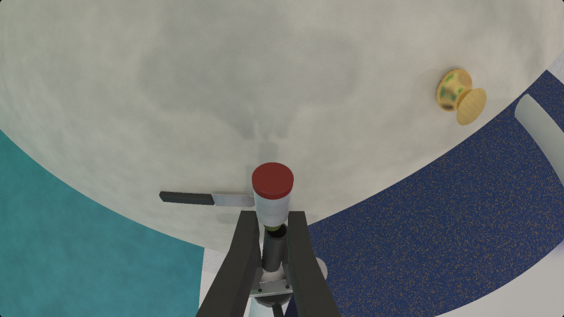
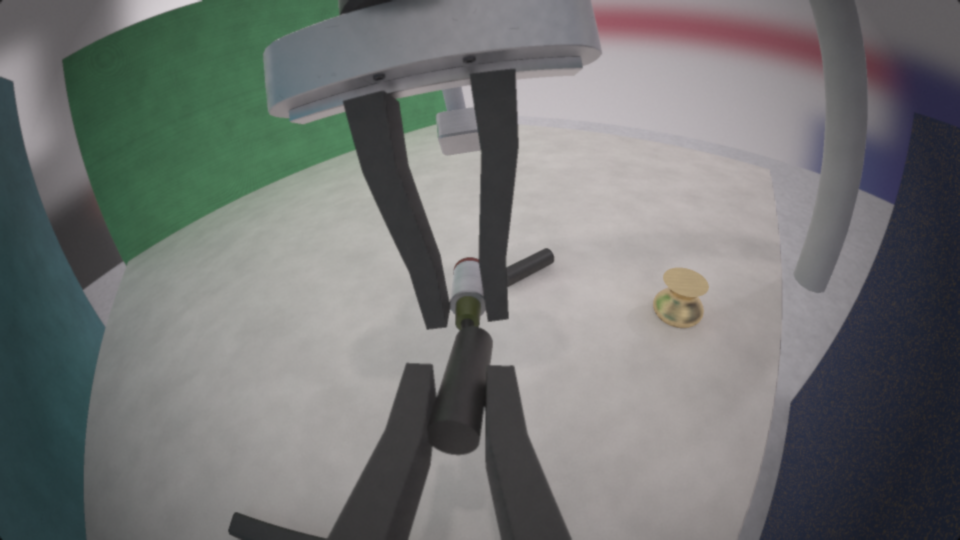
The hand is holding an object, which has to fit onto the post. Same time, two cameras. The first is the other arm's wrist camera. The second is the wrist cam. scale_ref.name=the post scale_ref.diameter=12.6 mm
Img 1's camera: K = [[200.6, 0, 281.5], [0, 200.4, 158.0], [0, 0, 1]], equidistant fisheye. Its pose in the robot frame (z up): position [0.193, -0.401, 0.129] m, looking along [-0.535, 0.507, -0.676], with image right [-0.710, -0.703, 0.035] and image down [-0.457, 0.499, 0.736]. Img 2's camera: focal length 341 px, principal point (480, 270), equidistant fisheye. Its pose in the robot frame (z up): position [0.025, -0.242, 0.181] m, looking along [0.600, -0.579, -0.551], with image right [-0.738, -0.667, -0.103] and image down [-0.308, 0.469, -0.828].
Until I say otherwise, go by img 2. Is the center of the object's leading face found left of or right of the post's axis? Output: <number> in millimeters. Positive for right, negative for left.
3
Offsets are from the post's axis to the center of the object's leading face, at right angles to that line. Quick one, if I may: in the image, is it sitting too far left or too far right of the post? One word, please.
right
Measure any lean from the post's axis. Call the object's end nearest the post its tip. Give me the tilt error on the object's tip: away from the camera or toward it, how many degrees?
Away from the camera, 10°
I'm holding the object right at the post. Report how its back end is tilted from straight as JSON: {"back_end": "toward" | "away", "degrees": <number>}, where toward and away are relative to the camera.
{"back_end": "toward", "degrees": 10}
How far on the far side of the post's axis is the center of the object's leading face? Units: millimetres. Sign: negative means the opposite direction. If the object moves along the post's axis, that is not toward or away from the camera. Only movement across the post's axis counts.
0
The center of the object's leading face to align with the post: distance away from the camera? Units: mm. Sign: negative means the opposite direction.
0
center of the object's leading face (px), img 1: (276, 230)
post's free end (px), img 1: (272, 228)
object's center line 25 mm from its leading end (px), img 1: (273, 248)
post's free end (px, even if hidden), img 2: (466, 336)
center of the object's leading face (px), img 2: (473, 342)
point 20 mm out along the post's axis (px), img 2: (465, 370)
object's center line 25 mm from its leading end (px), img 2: (465, 379)
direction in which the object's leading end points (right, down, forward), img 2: [0.10, -0.36, 0.93]
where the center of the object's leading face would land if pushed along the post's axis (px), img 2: (474, 336)
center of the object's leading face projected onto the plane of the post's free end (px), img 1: (277, 227)
